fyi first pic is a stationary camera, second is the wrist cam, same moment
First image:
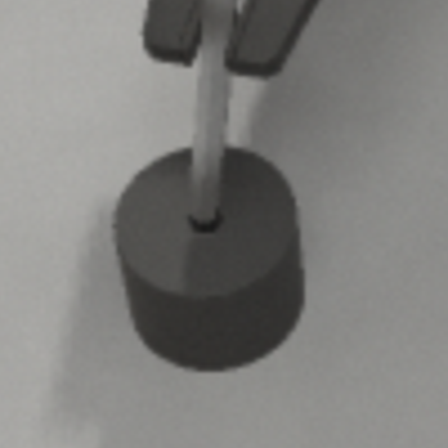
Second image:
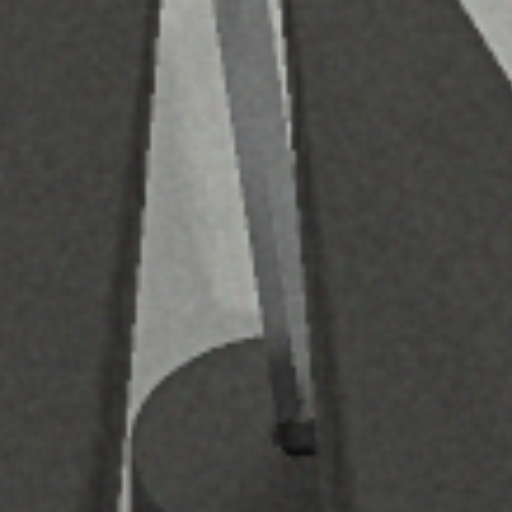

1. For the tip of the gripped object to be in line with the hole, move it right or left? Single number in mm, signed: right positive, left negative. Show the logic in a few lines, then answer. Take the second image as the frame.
Tip at [302, 406], hole at [301, 434]
Gap along the axis ≈ 2.6 mm
Pushed straight in, it lands at [301, 434]
Its miss has a component of 0.1 px right
Scale that way ≈ 11.64 px/mm
Offset = 0.1 / 11.64 = 0.0 mm
=> 0.0

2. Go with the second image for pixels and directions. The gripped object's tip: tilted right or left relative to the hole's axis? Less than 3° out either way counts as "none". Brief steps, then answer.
Tip at [302, 406]
30 mm back along its center line: [253, 80]
If it were straight, that would be at [305, 78]
The difference has a component of 51.9 px left
At about 12.07 px/mm, that's 51.9 / 12.07 = 4.3 mm
Its top leans asin(4.3 / 30) = 8° that way, so its tip points right
=> Right

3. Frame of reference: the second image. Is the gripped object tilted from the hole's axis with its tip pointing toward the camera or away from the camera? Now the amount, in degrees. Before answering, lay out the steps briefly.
If it were straight, the gripped object would be seen about 54° from end-on
It's seen about 54° from end-on
Its top leans 54 - 54 = 0°
=> 0°

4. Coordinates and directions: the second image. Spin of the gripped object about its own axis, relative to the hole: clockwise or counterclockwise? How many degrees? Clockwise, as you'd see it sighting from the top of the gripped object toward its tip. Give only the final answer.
Counterclockwise, 20°

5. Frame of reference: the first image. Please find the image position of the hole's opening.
[205, 220]

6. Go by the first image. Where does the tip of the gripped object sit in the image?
[203, 210]

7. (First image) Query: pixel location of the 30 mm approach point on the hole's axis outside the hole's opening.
[187, 108]

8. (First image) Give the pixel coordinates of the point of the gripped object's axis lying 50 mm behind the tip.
[219, 26]

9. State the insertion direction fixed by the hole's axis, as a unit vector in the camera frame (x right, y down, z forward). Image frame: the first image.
[0.00, 0.66, 0.75]

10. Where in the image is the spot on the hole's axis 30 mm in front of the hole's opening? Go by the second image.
[304, 108]

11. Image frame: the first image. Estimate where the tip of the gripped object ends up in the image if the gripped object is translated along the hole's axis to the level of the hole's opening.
[205, 220]
